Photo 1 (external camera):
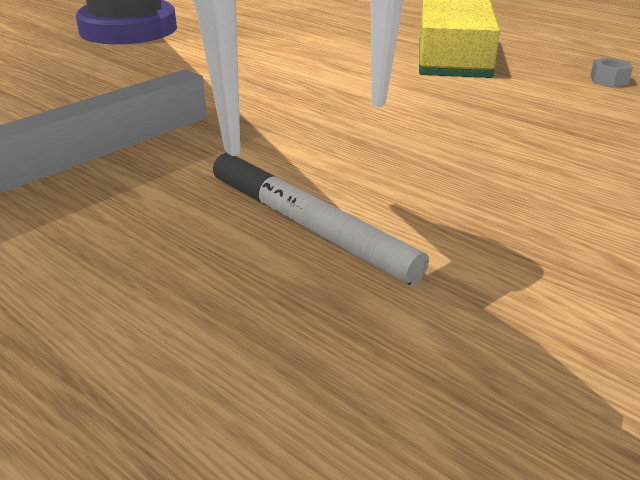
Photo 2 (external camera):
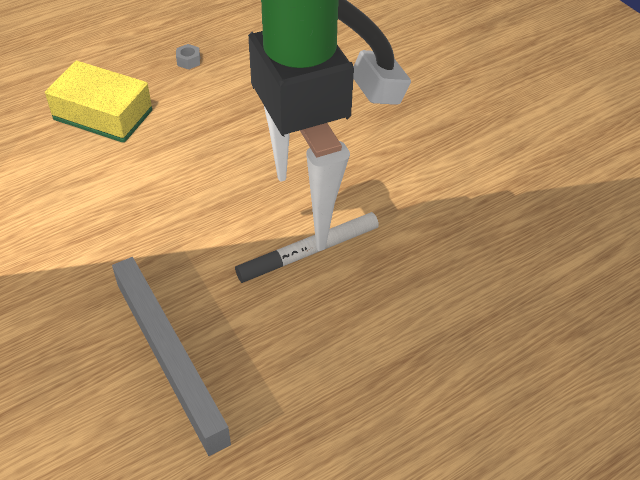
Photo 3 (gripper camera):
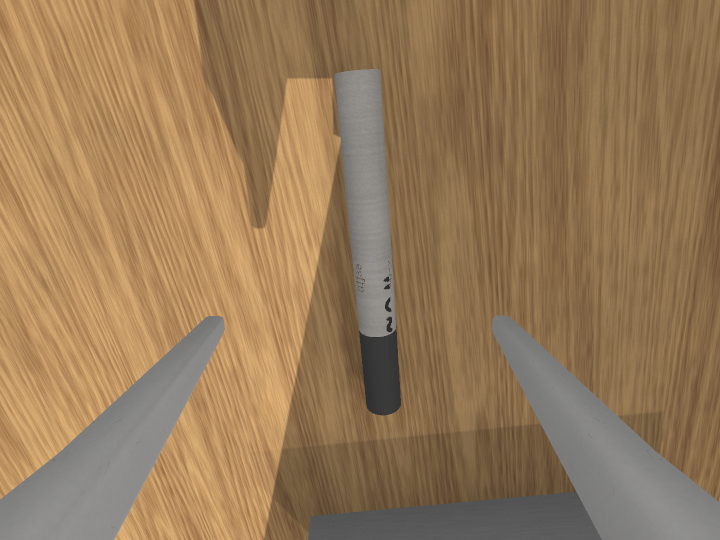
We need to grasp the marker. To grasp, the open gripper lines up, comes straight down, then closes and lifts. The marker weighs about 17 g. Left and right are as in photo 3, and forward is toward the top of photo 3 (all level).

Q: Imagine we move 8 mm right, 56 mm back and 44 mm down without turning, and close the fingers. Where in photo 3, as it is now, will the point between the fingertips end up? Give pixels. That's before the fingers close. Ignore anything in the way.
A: (376, 386)

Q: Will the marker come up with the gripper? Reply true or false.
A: true
